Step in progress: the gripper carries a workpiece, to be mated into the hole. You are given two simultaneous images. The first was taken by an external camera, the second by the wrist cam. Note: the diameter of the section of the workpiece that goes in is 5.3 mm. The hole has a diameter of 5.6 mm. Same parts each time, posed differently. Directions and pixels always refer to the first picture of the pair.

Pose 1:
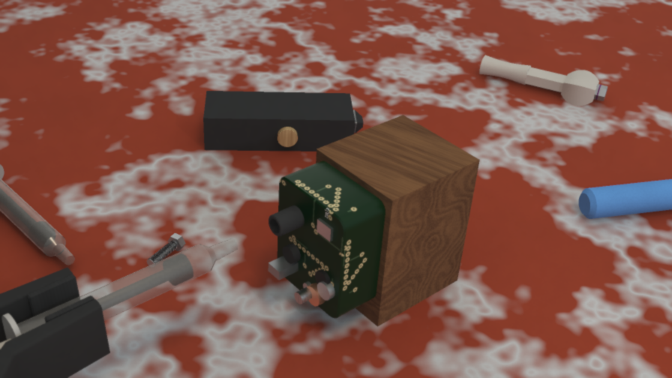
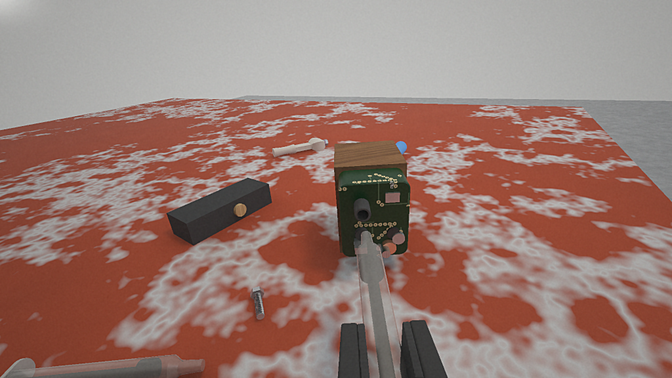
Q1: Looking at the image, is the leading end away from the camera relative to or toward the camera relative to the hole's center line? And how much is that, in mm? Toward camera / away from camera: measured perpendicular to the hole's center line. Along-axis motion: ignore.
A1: 0.0 mm

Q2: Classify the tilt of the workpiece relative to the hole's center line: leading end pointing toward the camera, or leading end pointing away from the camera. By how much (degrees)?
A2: 0°
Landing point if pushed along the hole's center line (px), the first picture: (274, 226)
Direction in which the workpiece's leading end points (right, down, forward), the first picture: [0.76, -0.34, 0.56]

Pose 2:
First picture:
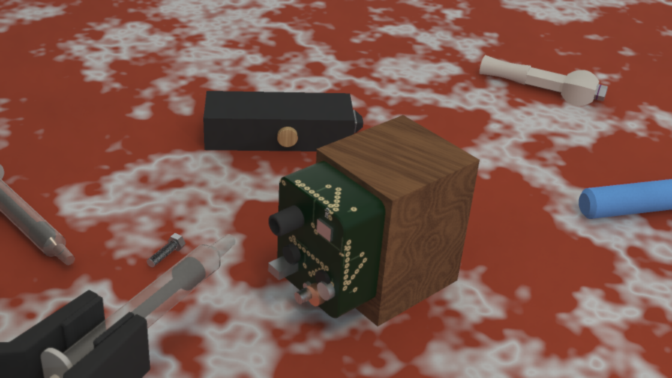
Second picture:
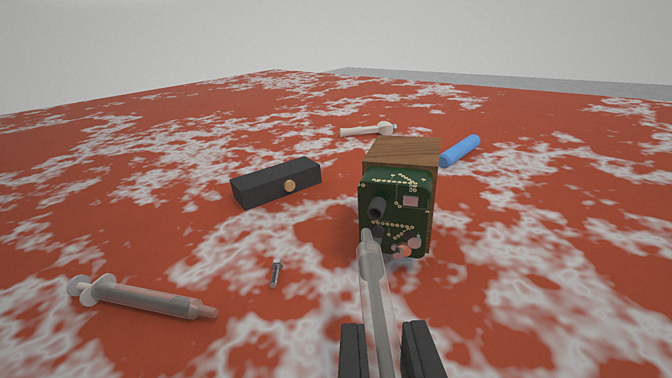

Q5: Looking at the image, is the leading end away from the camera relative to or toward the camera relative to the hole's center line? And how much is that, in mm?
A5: 2.0 mm toward

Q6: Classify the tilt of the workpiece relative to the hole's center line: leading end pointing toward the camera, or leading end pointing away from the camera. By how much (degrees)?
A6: 15° away
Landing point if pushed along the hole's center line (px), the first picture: (275, 219)
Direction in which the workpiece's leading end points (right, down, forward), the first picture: [0.51, -0.45, 0.74]

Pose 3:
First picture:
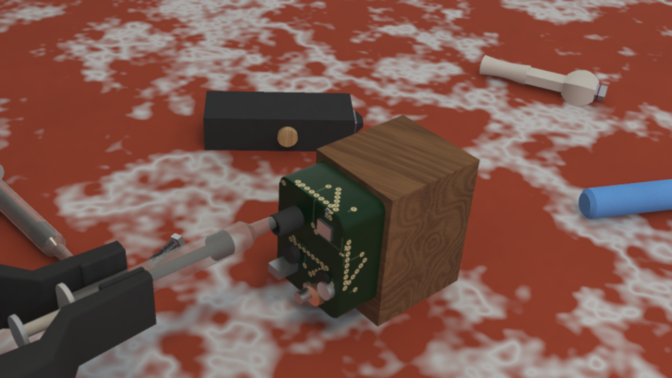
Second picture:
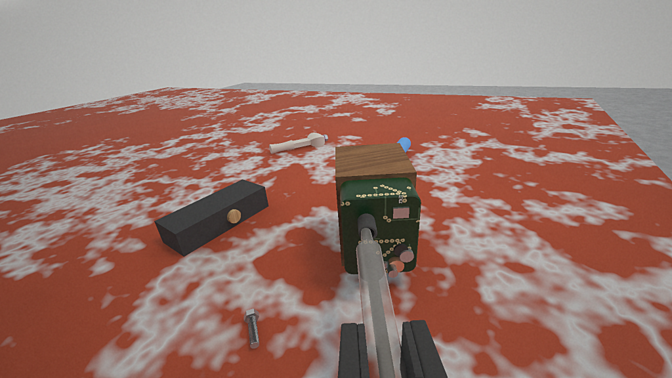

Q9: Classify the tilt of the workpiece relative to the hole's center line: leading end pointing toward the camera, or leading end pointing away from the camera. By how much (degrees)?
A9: 0°
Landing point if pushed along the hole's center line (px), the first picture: (272, 222)
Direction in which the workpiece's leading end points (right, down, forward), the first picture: [0.76, -0.33, 0.56]

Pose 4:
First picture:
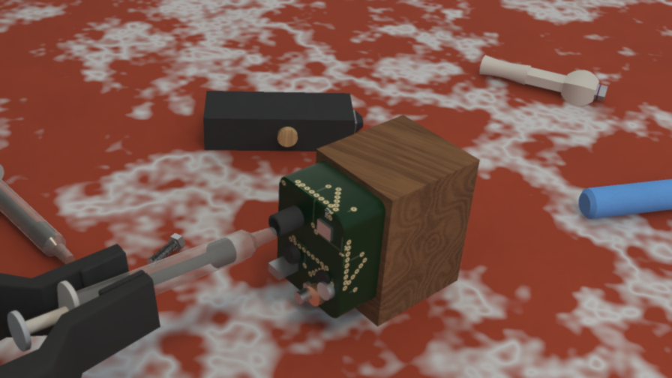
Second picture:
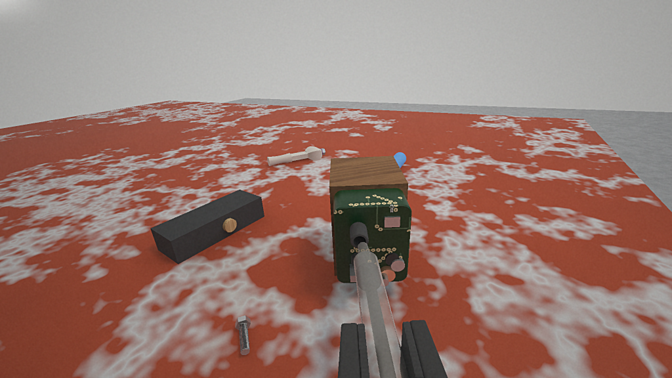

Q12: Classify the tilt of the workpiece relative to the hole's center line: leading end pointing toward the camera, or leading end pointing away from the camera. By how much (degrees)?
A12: 4° away
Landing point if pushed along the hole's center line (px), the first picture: (276, 231)
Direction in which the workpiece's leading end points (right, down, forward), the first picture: [0.74, -0.27, 0.62]
